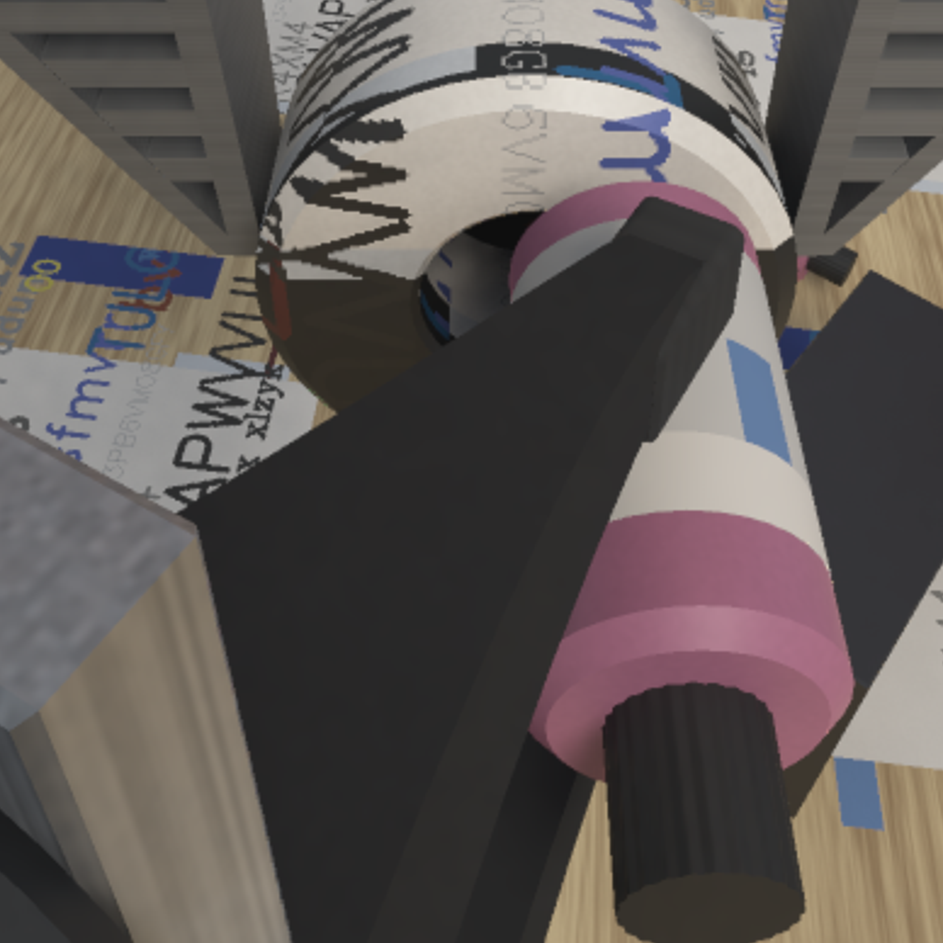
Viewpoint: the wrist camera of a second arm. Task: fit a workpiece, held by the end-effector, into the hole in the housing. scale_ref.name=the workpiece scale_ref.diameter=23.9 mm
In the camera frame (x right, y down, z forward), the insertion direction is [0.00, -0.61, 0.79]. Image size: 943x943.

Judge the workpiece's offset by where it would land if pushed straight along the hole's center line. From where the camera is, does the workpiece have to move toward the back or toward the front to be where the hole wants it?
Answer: back

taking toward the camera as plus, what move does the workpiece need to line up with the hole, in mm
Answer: -8.8 mm

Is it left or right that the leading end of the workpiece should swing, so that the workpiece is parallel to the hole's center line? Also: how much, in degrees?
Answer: 0°
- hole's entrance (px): (537, 306)
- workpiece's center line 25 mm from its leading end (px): (656, 469)
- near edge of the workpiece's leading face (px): (627, 183)
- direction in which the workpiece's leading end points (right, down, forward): [0.00, -0.63, 0.78]

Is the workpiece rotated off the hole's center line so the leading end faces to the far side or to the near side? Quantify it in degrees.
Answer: 1° to the near side
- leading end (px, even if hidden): (630, 260)
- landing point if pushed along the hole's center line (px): (628, 237)
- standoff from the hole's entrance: 3.4 mm
